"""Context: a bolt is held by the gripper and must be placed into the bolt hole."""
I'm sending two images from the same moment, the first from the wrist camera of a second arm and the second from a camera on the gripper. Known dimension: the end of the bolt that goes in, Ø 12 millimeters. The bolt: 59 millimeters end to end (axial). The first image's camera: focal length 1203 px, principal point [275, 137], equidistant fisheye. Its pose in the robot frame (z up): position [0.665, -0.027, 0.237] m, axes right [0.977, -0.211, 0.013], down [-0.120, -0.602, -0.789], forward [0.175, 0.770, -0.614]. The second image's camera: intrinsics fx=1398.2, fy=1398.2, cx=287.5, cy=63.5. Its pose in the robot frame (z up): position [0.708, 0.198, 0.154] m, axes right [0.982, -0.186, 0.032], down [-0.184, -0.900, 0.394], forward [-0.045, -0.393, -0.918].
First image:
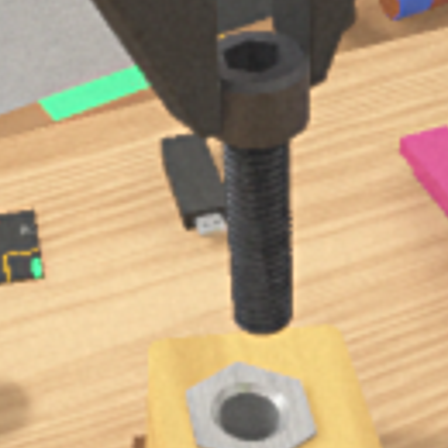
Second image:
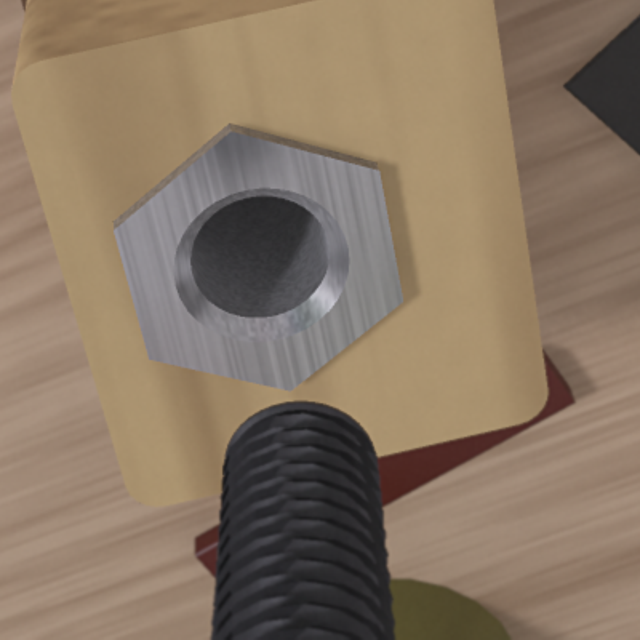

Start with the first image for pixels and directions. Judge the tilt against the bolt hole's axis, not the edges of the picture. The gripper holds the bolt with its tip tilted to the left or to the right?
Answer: The tip is tilted to the right.

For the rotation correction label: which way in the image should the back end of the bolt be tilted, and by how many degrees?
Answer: Right, 7°

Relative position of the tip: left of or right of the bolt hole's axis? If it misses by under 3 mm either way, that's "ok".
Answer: ok
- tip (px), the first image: [262, 315]
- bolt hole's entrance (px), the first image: [250, 411]
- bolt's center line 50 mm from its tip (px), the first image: [254, 101]
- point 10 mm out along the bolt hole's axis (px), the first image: [254, 380]
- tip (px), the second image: [300, 462]
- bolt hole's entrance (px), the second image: [262, 267]
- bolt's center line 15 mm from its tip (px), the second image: [302, 607]
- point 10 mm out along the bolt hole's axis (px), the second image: [273, 325]
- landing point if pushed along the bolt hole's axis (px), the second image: [263, 267]
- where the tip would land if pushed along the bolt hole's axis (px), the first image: [250, 411]

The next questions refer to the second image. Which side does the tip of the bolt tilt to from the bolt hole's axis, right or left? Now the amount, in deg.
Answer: right, 6 degrees
